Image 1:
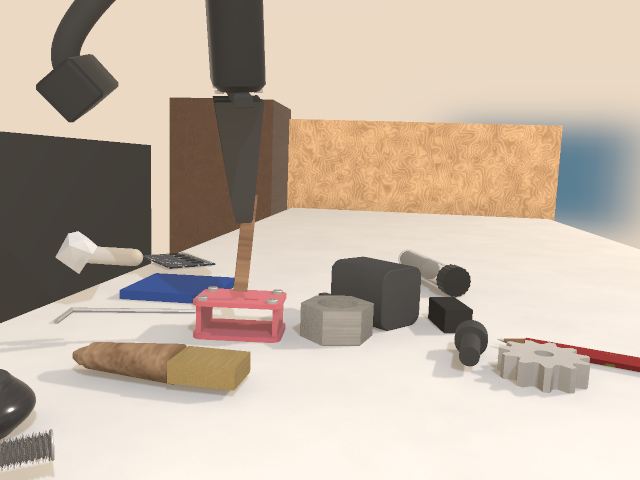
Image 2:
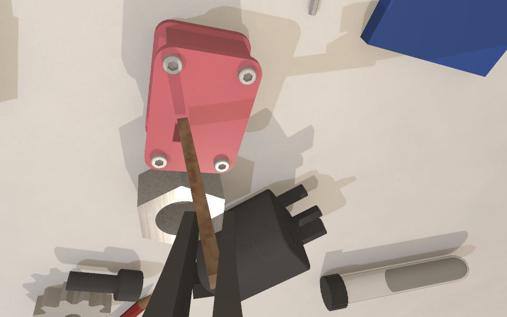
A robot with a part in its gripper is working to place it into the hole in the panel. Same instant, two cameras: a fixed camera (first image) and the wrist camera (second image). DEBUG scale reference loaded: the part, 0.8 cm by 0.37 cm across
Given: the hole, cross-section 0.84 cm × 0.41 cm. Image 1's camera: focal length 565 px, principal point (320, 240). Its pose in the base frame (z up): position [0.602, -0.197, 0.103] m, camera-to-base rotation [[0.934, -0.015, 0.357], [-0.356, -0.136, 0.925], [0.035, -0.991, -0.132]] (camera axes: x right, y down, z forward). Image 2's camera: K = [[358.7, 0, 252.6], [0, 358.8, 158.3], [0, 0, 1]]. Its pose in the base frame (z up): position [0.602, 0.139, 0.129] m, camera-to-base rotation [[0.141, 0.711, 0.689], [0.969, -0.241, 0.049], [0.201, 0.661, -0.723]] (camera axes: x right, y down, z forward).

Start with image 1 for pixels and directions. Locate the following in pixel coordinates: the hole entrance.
(250, 299)

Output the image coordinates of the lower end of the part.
(240, 291)

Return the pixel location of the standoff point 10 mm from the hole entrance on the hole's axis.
(251, 282)

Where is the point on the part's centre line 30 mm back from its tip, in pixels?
(245, 240)

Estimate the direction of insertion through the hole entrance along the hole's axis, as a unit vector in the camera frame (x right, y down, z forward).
[-0.03, 0.99, 0.13]

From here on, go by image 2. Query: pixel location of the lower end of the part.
(183, 126)

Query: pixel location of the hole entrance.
(179, 133)

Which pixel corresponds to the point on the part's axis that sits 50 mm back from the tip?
(211, 254)

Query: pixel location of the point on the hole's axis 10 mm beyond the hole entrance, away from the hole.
(181, 150)

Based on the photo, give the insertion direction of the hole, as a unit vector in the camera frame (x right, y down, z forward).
[-0.20, -0.66, 0.72]

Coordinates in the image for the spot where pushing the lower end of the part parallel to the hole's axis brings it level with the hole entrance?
(182, 118)

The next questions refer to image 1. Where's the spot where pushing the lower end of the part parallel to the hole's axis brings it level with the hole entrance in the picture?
(240, 298)

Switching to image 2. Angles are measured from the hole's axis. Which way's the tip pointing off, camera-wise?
Toward the camera.

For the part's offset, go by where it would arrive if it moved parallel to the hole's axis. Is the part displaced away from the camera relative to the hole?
No

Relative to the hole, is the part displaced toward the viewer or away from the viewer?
Toward the viewer

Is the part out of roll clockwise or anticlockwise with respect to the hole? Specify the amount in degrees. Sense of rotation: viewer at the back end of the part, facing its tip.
anticlockwise, 15°

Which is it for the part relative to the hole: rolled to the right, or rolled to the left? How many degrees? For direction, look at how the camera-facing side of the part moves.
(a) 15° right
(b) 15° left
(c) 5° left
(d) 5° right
b

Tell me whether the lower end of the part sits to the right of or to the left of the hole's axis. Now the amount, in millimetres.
right, 1.5 mm

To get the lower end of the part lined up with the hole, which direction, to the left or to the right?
left
